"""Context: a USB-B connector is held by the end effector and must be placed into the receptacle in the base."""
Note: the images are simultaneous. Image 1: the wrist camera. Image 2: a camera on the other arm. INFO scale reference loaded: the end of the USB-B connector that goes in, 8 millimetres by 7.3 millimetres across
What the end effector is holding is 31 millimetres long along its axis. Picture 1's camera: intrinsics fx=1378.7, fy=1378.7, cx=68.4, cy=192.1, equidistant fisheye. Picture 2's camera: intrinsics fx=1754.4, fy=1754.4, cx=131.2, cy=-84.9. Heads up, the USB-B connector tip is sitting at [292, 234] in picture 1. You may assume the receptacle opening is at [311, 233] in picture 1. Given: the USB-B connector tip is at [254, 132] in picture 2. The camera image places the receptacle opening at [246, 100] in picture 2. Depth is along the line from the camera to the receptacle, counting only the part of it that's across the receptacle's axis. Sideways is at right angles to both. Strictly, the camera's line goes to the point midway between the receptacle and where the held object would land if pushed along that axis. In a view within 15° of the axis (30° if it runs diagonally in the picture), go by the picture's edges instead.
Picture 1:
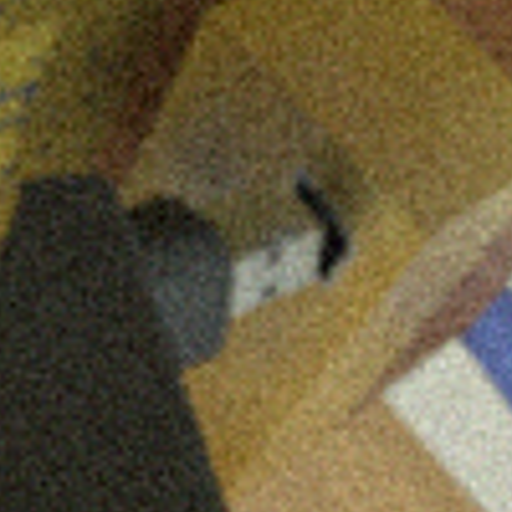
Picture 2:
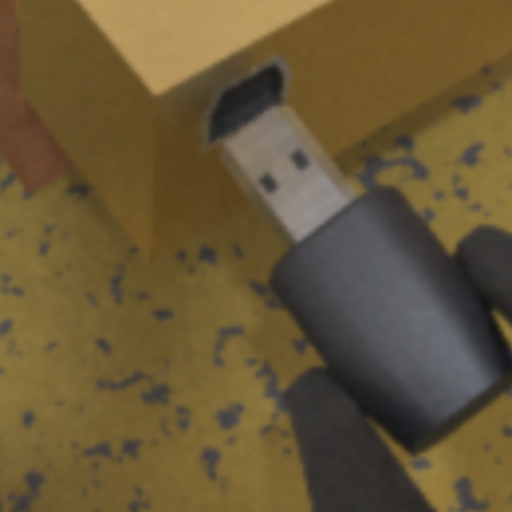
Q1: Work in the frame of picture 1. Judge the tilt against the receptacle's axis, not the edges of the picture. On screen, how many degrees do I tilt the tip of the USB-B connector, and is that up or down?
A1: 7°, up
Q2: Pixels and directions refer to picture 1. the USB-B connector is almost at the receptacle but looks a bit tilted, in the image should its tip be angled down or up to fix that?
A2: its tip should be angled up.
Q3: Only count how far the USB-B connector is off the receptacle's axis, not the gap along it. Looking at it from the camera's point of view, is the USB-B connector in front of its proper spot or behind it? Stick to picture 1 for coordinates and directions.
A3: front
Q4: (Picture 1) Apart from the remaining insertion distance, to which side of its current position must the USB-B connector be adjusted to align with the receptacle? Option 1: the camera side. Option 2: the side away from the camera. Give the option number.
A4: 2
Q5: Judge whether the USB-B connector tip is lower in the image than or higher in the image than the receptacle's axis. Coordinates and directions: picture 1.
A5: higher
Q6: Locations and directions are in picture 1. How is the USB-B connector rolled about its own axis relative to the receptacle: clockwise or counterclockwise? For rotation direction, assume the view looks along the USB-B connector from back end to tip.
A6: counterclockwise
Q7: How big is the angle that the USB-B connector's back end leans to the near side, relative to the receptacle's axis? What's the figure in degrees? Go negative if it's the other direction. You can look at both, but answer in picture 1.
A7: -2
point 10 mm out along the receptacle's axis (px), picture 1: [238, 277]
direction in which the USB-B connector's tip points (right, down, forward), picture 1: [0.82, -0.28, 0.50]
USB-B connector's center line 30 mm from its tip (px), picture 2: [459, 403]
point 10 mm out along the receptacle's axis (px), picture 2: [311, 177]
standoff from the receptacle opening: 3.0 mm
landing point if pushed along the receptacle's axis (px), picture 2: [235, 109]
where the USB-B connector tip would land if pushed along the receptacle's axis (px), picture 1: [313, 221]
